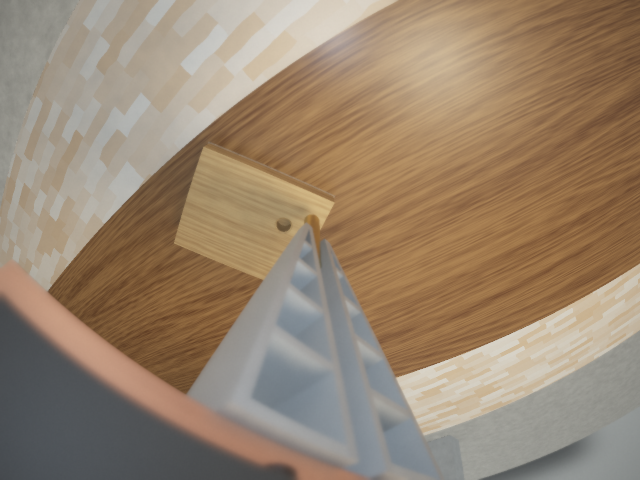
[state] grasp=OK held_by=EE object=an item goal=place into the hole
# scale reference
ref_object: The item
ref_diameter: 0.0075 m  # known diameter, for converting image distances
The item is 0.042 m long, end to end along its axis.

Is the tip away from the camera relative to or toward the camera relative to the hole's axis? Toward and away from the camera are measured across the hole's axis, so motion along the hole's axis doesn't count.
Toward
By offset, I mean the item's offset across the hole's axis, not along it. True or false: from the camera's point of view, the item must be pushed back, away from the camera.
True
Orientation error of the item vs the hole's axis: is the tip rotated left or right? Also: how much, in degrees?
0°
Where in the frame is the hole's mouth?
(283, 225)
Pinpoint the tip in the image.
(311, 221)
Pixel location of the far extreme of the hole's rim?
(282, 232)
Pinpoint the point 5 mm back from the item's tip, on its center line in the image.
(311, 225)
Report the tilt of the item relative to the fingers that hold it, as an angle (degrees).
0
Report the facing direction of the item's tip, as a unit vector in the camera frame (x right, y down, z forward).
[-0.01, -0.45, 0.89]
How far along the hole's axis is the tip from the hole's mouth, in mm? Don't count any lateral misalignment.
14 mm
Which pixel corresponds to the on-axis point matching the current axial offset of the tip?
(281, 237)
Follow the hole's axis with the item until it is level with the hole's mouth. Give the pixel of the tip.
(311, 211)
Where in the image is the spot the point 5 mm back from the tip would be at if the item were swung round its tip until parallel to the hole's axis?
(311, 225)
